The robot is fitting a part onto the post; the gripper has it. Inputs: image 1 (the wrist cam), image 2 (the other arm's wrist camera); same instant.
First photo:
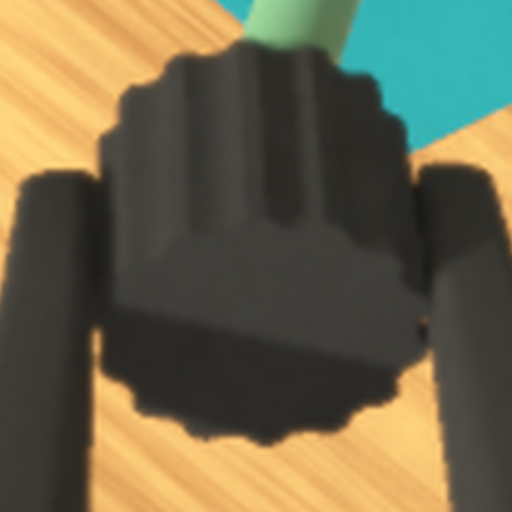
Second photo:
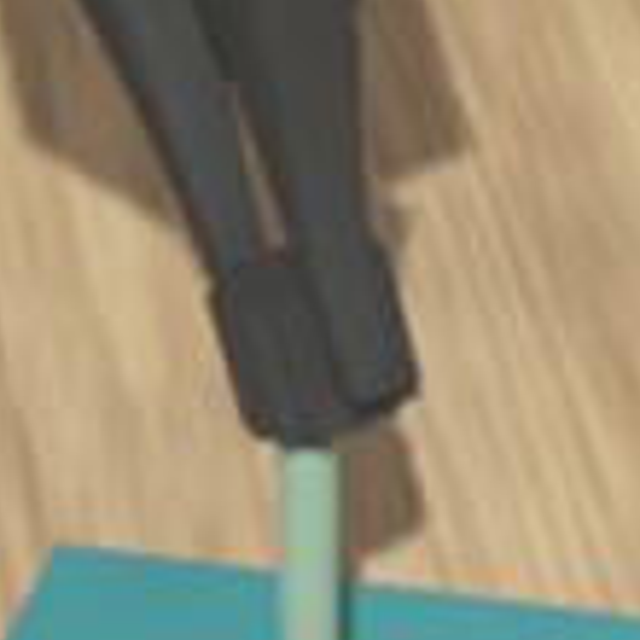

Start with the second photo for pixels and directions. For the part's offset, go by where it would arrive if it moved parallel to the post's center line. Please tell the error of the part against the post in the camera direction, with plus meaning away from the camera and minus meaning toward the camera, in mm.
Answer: +1.0 mm
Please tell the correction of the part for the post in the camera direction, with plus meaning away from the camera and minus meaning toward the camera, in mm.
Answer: -1.0 mm
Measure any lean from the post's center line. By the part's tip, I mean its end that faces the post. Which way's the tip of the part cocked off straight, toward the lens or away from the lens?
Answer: Toward
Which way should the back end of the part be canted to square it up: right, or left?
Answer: It should be canted right.
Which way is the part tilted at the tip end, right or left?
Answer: Right
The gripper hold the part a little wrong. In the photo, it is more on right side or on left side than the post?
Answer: Right side
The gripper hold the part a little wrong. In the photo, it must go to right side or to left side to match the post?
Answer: Left side
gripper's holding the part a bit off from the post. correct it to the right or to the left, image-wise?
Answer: to the left
